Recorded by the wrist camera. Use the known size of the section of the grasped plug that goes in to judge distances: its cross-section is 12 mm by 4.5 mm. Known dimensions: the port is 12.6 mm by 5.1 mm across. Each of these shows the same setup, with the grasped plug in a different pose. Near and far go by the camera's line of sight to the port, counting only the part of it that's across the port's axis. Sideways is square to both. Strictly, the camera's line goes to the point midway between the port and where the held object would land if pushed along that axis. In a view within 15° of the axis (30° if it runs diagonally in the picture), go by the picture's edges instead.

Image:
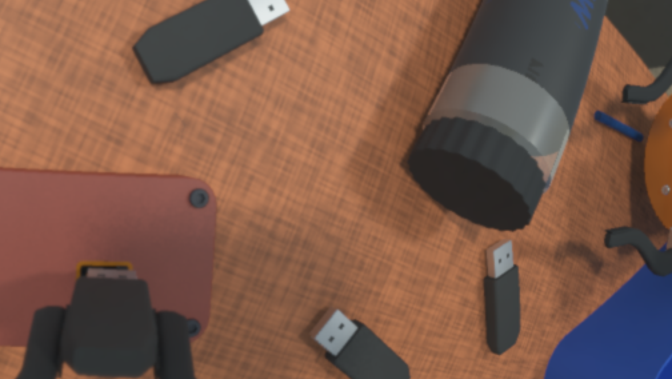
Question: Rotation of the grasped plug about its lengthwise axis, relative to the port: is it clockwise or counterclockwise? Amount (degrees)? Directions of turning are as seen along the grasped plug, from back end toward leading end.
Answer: 0 degrees
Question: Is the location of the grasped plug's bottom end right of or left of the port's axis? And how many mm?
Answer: Right, 1.3 mm
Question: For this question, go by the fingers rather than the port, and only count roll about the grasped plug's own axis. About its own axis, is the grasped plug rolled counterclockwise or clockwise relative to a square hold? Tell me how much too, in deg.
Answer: 0 degrees
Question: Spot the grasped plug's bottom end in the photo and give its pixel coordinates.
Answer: x=111, y=277
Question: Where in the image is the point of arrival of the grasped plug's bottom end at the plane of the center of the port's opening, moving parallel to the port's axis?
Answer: x=110, y=274
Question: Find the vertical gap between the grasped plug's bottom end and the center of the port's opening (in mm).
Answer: 3.0 mm

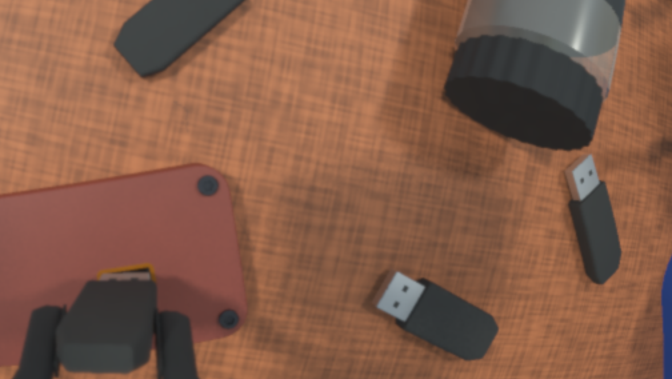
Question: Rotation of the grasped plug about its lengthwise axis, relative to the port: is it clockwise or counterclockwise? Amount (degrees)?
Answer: Clockwise, 8 degrees
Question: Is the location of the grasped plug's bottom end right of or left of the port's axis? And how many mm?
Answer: Left, 0.1 mm
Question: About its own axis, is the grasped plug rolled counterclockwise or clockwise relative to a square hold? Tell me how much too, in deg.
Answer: Counterclockwise, 5 degrees
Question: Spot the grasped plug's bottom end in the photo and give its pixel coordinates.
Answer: x=126, y=281
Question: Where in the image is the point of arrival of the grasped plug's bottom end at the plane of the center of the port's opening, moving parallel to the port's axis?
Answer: x=126, y=279
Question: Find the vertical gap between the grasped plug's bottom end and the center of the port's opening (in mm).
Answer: 1.3 mm

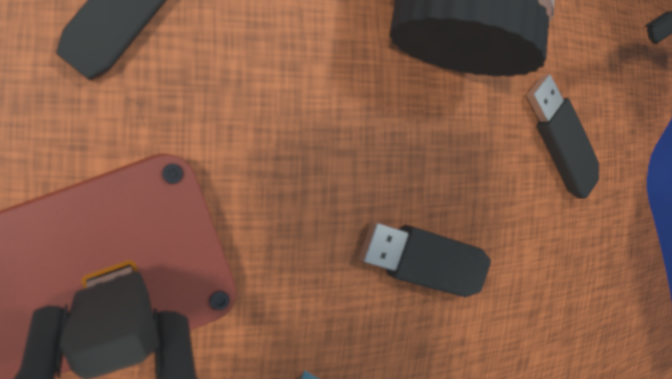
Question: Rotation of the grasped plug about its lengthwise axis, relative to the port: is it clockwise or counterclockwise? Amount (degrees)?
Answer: 0 degrees
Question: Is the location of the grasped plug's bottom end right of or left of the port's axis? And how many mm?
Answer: Right, 0.1 mm
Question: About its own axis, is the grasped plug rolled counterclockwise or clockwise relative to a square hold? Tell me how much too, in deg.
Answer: Counterclockwise, 23 degrees
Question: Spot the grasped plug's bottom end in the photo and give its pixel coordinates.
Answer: x=111, y=282
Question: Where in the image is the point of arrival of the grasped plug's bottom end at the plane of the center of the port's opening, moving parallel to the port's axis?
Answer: x=112, y=280
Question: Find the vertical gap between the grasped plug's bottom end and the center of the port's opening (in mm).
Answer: 1.7 mm

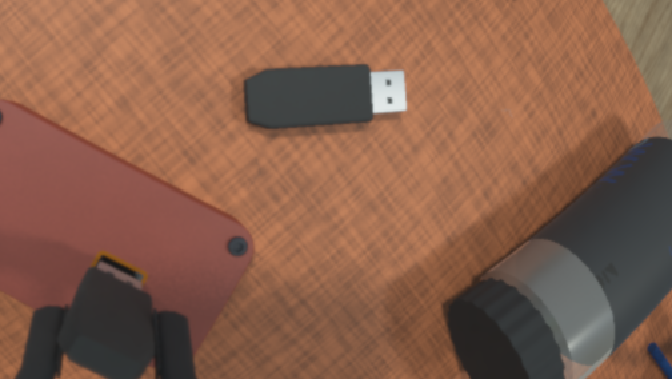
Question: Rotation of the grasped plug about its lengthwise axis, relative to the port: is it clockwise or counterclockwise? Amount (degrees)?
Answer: 0 degrees
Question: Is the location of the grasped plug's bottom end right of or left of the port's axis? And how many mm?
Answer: Left, 0.1 mm
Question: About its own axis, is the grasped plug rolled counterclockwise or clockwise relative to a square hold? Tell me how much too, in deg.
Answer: Clockwise, 25 degrees
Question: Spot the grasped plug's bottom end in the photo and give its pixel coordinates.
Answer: x=117, y=278
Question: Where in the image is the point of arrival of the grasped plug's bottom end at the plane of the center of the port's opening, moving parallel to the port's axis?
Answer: x=118, y=273
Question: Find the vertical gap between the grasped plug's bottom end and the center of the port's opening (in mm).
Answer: 4.9 mm

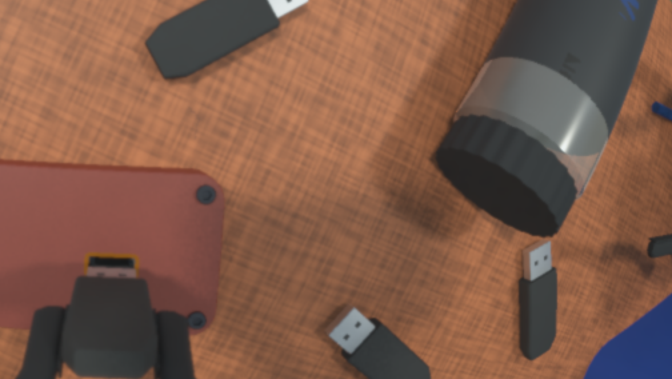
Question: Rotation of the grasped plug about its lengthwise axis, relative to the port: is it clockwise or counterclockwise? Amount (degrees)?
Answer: 0 degrees
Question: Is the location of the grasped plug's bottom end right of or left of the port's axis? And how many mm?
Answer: 0.0 mm
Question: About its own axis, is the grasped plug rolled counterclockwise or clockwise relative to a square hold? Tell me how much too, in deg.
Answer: 0 degrees
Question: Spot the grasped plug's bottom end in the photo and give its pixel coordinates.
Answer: x=111, y=276
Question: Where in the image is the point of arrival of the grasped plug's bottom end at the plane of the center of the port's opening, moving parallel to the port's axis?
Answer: x=111, y=266
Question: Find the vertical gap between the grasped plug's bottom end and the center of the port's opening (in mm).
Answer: 8.9 mm
